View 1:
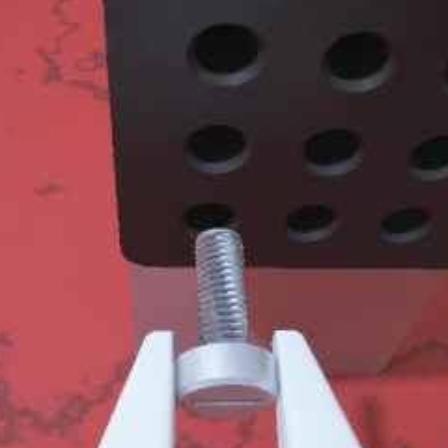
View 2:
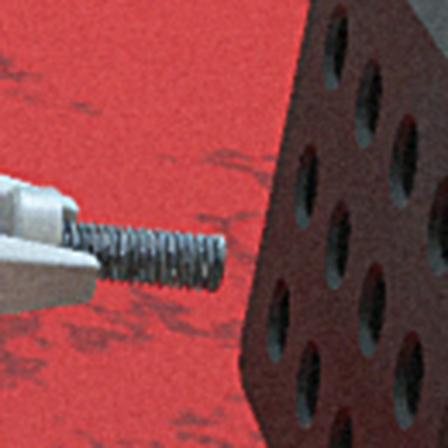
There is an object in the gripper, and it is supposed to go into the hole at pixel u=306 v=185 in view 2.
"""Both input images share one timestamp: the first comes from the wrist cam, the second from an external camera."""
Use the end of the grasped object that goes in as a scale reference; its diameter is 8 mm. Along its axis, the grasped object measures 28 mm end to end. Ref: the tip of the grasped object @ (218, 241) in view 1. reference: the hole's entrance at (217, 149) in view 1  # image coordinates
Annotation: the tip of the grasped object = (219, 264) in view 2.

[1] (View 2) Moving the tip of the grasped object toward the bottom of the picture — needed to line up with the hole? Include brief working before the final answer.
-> Tip at (219, 264), hole at (306, 185)
Gap along the axis ≈ 9.5 mm
Pushed straight in, it lands at (289, 271)
Its miss has a component of 87.2 px toward the bottom of the picture
Scale that way ≈ 7.74 px/mm
Offset = 87.2 / 7.74 = 11.3 mm
Answer: no
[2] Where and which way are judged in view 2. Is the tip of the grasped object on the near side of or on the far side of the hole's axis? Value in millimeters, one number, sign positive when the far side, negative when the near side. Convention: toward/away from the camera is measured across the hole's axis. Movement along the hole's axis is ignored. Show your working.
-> View 2: tip at (219, 264), hole at (306, 185)
View 1: tip at (218, 241), hole at (217, 149)
Let g be the gap along the axis, d the offset away from view 2's camera, and s the offset downward in view 2
s ≈ 11.3 mm
In view 2 it looks 10.1 mm out along the axis: 0.97 g + 0.26 d = 10.1
In view 1 it looks -0.7 mm across the axis (right is positive): -0.97 d + 0.26 s = -0.7
Solving: g = 9.4 mm, d = 3.8 mm
Answer: 3.8
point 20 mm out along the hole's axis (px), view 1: (223, 252)
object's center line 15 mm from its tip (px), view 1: (222, 321)
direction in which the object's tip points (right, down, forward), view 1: [0.00, -0.83, 0.55]
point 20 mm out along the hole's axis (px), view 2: (155, 169)
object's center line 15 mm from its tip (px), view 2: (105, 253)
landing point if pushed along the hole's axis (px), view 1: (216, 197)
